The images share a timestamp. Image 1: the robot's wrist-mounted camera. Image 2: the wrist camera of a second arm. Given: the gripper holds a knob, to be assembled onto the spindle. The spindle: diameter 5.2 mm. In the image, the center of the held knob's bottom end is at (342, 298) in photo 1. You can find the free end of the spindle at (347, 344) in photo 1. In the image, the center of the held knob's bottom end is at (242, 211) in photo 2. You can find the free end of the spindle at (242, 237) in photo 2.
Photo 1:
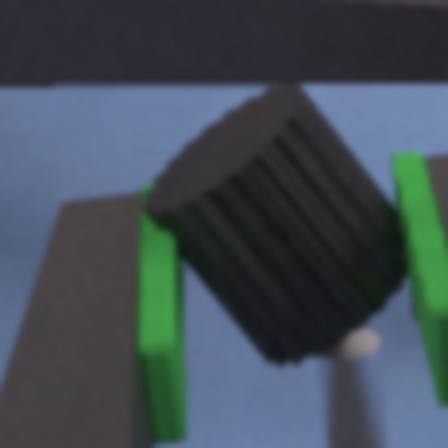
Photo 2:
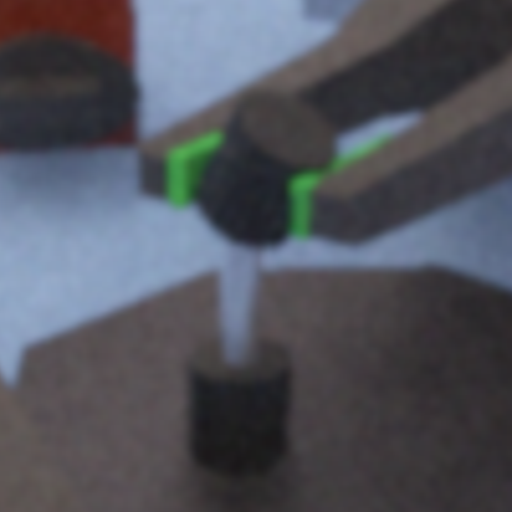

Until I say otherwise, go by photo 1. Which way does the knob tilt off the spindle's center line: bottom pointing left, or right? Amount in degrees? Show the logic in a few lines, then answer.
Bottom at (342, 298)
10 mm back along its center line: (265, 201)
If it were straight, that would be at (329, 179)
The difference has a component of 66.2 px left
At about 13.26 px/mm, that's 66.2 / 13.26 = 5.0 mm
Its tail end leans asin(5.0 / 10) = 30° that way, so its bottom points right
Final answer: 30° right
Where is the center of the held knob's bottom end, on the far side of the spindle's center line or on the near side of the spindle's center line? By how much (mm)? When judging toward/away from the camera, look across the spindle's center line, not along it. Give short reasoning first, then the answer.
Photo 1: bottom at (342, 298), spindle at (347, 344)
Photo 2: bottom at (242, 211), spindle at (242, 237)
Let g be the gap along the axis, d the offset away from photo 1's camera, and s the offset to the right in photo 1
s ≈ 0.0 mm
In photo 1 it looks 3.5 mm out along the axis: 0.89 g + 0.46 d = 3.5
In photo 2 it looks 3.6 mm out along the axis: 0.92 g - 0.32 d + 0.22 s = 3.6
Solving: g = 3.9 mm, d = 0.0 mm
Final answer: 0.0 mm
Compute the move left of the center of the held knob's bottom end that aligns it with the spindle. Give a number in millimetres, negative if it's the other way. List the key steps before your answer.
Bottom at (342, 298), spindle at (347, 344)
Gap along the axis ≈ 3.9 mm
Pushed straight on, it lands at (347, 344)
Its miss has a component of 0.1 px left
Scale that way ≈ 12.92 px/mm
Offset = 0.1 / 12.92 = 0.0 mm
Final answer: 0.0
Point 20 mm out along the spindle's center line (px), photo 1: (321, 104)
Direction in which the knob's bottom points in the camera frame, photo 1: [0.57, 0.78, 0.26]
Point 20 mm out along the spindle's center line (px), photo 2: (242, 97)
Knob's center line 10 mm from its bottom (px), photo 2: (272, 158)
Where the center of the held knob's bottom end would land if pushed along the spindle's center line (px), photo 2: (242, 237)
